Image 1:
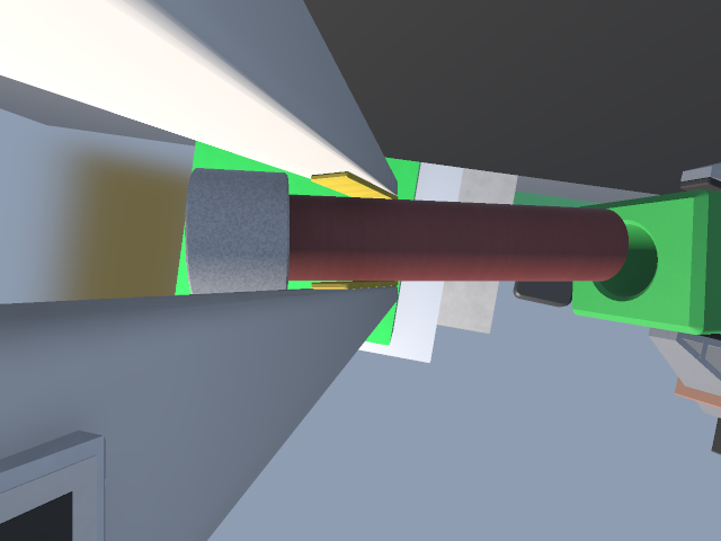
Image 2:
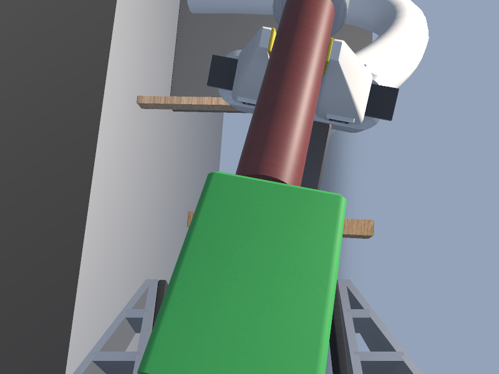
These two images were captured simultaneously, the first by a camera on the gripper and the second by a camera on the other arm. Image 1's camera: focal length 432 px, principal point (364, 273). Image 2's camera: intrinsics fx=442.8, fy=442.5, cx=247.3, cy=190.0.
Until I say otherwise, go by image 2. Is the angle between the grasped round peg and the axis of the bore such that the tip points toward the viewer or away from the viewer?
Away
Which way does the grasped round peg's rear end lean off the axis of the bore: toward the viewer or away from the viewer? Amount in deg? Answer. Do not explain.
Toward, 4 degrees
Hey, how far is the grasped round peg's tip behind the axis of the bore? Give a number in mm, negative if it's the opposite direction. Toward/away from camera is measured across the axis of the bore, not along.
1.7
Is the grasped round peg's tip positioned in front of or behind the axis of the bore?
Behind
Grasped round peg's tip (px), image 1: (599, 245)
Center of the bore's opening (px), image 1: (620, 260)
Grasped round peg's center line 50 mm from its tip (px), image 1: (444, 241)
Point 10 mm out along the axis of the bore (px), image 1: (594, 260)
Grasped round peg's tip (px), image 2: (264, 193)
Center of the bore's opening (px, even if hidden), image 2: (272, 218)
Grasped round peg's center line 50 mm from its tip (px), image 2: (291, 83)
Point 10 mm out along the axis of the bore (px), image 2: (279, 192)
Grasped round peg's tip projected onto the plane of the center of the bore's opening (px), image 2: (258, 218)
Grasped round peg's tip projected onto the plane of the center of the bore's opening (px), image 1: (624, 245)
